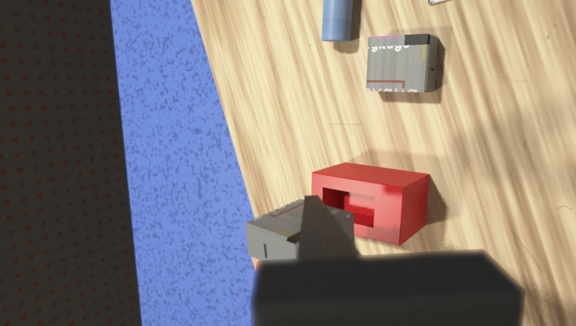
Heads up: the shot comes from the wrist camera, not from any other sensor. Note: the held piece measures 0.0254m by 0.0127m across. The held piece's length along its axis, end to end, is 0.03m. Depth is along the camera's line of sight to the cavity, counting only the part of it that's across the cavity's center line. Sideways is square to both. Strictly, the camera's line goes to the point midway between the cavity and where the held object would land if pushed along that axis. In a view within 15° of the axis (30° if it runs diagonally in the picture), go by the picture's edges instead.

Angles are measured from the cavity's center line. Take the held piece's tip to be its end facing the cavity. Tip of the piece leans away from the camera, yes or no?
No

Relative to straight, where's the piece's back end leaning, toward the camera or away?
It's leaning away from the camera.

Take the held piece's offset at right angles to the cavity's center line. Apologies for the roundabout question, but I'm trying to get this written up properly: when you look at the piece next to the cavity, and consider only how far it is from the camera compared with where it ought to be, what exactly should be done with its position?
Move it farther from the camera
